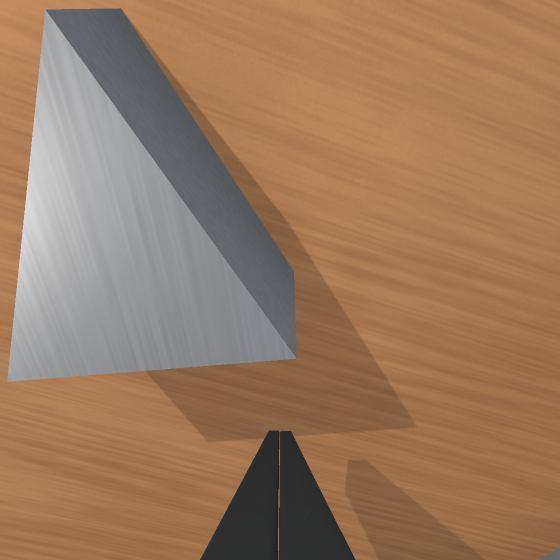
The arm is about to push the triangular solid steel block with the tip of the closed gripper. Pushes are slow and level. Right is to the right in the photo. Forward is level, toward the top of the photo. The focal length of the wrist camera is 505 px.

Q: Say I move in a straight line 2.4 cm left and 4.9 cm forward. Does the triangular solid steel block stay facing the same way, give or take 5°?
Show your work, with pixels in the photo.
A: The push goes from (279, 448) to (177, 299).
In the photo, it goes mostly up.
The center of mass is at (147, 235). Projected to the push's height, it's at (141, 245).
The push's line passes through the center of mass.
Pushing up, through the center of mass, slides it with almost no turn.
Answer: Yes.

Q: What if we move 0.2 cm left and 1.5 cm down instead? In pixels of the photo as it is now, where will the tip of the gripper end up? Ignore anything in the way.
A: (273, 410)

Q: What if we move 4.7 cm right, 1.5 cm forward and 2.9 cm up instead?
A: (491, 504)

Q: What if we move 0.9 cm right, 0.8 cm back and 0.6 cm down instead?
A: (310, 452)

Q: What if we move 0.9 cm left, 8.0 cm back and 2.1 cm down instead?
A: (256, 552)

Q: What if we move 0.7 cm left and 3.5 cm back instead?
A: (258, 527)

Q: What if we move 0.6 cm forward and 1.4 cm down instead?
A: (280, 397)
